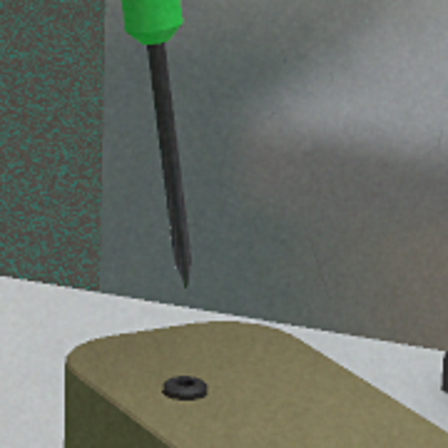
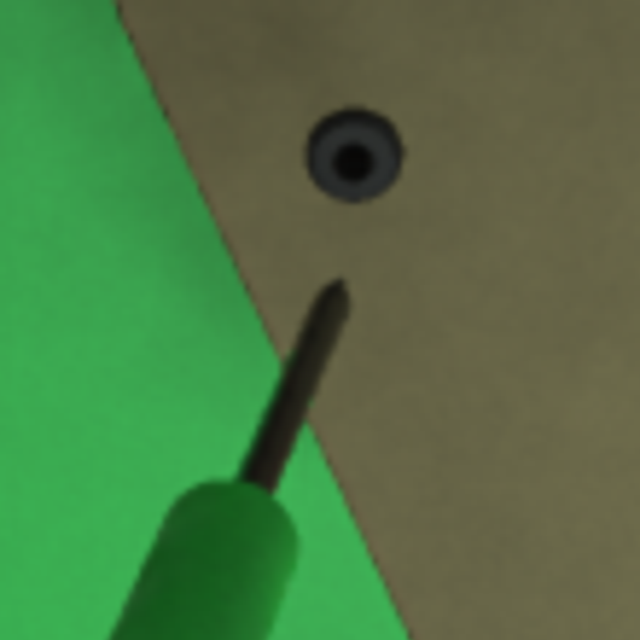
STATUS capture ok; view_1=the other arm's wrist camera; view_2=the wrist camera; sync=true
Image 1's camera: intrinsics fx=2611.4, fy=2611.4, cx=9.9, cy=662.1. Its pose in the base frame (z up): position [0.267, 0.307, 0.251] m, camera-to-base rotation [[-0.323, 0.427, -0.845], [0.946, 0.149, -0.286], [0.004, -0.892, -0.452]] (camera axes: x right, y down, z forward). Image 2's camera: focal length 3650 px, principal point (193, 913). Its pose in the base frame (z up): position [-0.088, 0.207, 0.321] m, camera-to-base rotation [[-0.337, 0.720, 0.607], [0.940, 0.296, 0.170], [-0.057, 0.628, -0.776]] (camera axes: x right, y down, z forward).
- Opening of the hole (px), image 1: (185, 382)
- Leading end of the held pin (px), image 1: (186, 287)
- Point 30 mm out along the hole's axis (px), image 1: (194, 121)
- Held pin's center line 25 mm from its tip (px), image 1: (158, 61)
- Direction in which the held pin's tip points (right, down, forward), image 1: [0.15, 0.92, 0.37]
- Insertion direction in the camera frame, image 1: [0.00, 0.89, 0.45]
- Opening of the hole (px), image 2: (353, 162)
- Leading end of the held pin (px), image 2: (342, 280)
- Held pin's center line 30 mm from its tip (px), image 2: (224, 556)
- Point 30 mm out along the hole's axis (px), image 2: (338, 464)
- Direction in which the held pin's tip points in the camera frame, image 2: [0.21, -0.55, 0.81]
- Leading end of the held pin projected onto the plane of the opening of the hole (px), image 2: (347, 173)
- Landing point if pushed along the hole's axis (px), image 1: (183, 384)
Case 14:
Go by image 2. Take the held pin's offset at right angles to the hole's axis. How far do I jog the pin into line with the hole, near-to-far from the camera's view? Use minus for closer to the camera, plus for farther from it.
-1 mm
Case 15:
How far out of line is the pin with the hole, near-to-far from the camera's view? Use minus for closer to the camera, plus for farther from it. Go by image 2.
+1 mm
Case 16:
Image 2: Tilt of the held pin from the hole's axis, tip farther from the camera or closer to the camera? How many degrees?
Farther, 5°
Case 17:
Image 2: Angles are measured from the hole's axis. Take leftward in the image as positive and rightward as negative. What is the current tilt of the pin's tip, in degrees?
-9°
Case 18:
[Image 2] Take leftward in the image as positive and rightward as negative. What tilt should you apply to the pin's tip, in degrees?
9°
